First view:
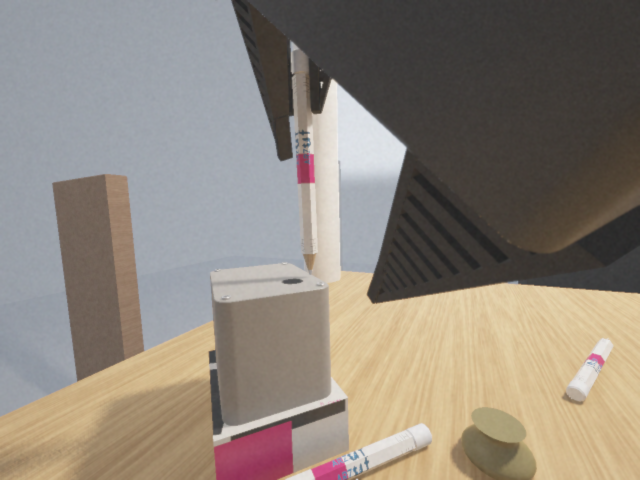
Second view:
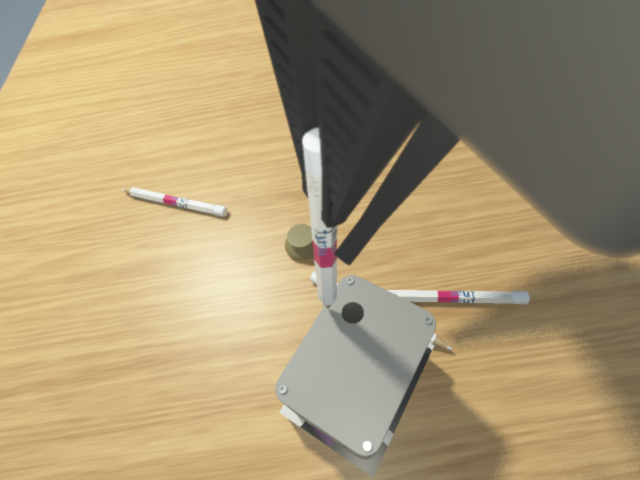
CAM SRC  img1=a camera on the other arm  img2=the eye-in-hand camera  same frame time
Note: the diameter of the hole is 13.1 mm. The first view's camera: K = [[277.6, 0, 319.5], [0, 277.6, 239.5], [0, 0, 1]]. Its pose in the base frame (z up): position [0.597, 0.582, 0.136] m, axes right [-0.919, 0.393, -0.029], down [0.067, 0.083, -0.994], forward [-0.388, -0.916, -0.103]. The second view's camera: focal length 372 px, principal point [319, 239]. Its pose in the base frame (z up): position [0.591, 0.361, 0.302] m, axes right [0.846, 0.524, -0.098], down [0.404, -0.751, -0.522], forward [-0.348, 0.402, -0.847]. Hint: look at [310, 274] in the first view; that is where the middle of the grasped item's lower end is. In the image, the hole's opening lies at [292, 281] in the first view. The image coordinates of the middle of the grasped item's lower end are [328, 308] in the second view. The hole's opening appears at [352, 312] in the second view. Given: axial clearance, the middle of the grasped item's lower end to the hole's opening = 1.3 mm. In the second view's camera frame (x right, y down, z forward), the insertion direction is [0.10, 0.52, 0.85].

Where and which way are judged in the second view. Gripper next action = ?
Swing the grasped item's top 4° to the left, pivoting on its leading end. Shift the grasped item 13.8 mm to the right and 4.3 mm toward the viewer. Then push it straight in.
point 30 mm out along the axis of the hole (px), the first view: [290, 231]
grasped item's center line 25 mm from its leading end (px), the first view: [308, 235]
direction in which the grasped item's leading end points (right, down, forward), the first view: [0.04, 0.98, 0.17]
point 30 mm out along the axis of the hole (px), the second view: [351, 291]
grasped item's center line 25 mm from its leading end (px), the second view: [327, 289]
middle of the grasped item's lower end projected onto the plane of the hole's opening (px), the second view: [328, 308]
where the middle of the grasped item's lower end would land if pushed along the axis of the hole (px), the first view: [310, 276]
